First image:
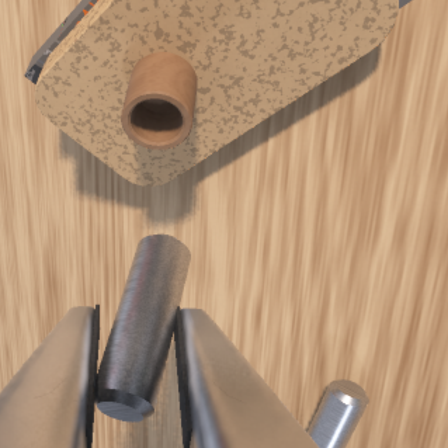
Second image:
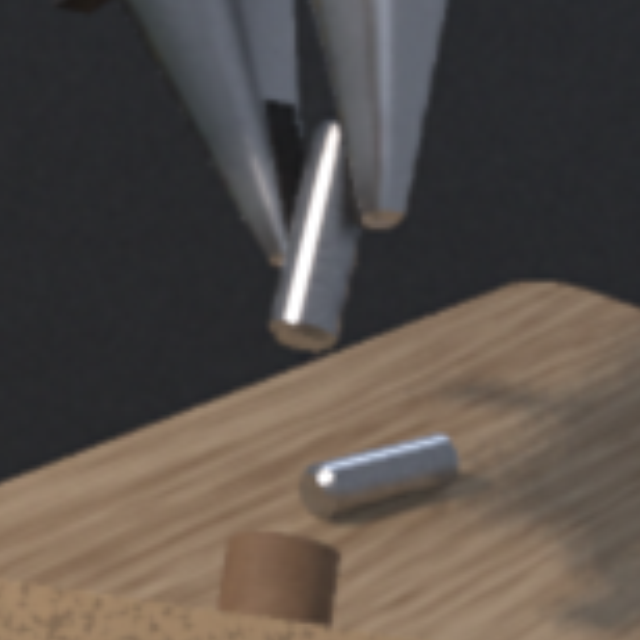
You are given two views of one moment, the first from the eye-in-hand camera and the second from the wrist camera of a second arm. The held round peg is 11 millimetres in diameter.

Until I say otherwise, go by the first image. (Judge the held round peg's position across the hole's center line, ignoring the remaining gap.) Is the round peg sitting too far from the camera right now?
Yes
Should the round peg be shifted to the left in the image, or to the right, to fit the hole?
It should be shifted to the left.
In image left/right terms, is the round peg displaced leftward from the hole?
No
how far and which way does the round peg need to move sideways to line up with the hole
6.2 mm left
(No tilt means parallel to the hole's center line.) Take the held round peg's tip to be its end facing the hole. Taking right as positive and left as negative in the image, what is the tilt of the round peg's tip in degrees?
6°
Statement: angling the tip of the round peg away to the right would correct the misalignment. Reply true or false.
false
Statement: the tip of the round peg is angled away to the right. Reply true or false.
true
